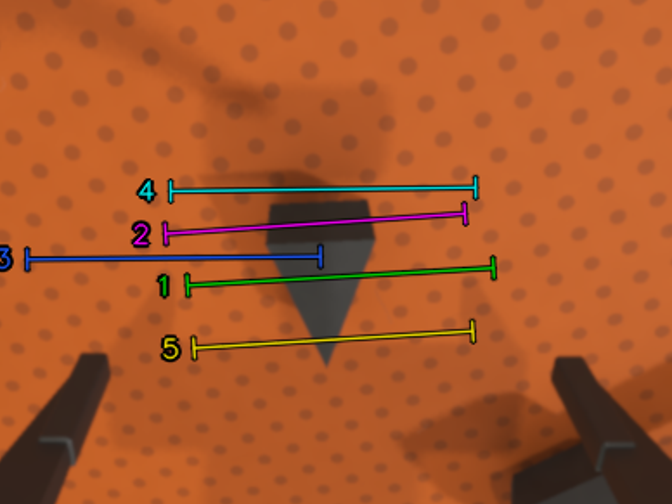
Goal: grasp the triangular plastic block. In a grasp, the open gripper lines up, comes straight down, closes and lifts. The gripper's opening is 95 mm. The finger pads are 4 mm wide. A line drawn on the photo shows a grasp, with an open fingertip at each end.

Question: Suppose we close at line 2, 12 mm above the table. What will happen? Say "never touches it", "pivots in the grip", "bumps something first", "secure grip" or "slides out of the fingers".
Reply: secure grip
